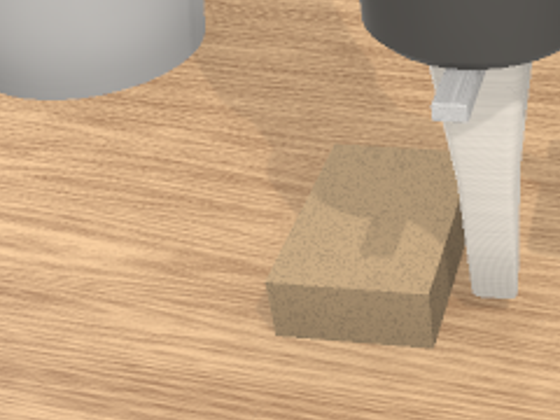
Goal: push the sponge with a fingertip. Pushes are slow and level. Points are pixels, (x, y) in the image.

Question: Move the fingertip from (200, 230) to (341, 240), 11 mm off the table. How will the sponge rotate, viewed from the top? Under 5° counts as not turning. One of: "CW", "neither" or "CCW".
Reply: neither

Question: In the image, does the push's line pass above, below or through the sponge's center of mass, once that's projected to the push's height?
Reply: Through it

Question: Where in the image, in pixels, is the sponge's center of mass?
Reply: (380, 239)

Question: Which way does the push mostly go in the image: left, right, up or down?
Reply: right
